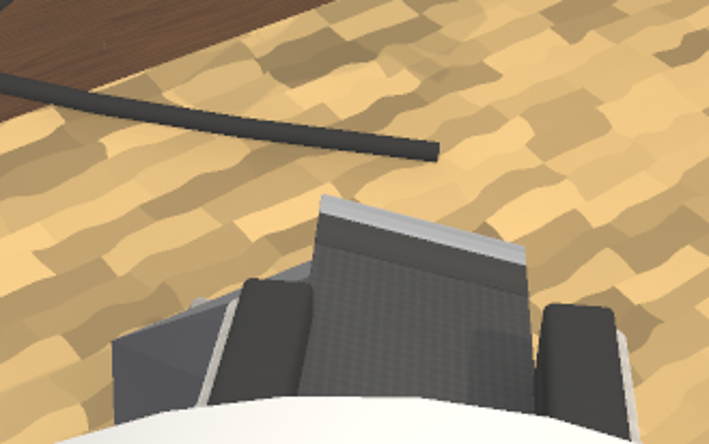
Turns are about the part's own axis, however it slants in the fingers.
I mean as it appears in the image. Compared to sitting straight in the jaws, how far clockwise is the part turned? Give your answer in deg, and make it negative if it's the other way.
13
